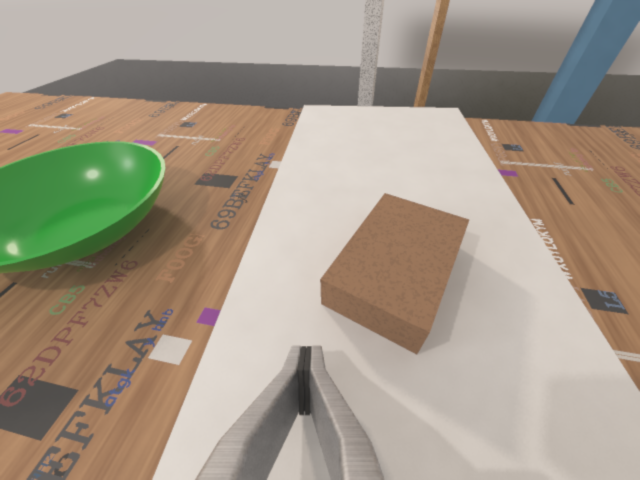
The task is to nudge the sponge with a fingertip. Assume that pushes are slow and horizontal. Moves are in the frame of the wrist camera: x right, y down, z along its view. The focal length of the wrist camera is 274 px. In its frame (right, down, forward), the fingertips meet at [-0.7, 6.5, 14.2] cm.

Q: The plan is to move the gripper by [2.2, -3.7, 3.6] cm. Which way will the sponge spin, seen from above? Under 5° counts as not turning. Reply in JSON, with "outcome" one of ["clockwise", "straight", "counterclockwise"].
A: {"outcome": "clockwise"}

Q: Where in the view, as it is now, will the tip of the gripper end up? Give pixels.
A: [343, 282]

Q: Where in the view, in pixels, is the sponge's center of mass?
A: [398, 260]

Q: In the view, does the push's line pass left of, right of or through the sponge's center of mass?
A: Left of it
